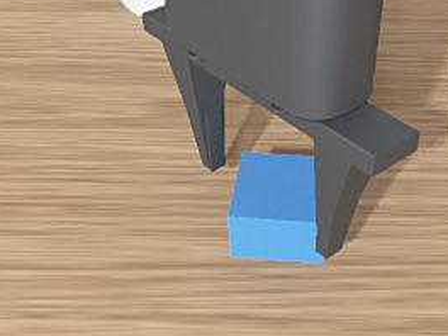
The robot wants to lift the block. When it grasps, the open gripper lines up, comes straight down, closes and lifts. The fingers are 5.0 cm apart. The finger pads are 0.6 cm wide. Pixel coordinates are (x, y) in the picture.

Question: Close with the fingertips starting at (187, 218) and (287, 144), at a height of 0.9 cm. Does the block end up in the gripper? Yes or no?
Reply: No
